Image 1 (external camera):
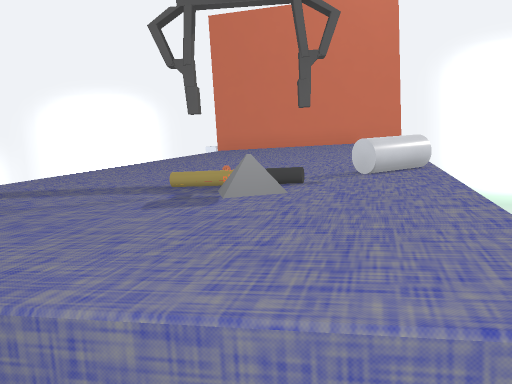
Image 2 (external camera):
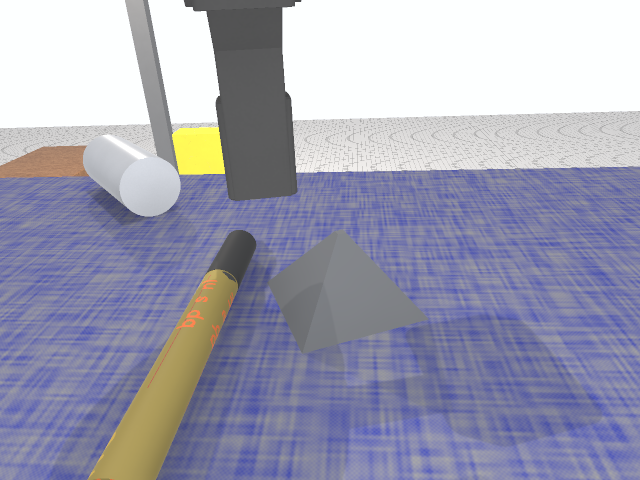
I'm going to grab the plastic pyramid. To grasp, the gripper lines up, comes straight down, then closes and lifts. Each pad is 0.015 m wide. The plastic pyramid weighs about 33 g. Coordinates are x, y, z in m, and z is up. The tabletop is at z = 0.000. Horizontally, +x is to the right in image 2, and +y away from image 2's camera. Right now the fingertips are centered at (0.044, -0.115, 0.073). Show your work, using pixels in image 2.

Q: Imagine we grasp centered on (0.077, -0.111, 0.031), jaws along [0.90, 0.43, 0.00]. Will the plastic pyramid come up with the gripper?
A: Open fingertips: (237, 263) and (435, 213)
Their height above the table: 0.031 m
Way in: clear.
The fingers overlap it by 0.003 m from their tips.
They meet a corner or a slope.
That's too steep for friction to hold.
Answer: No.
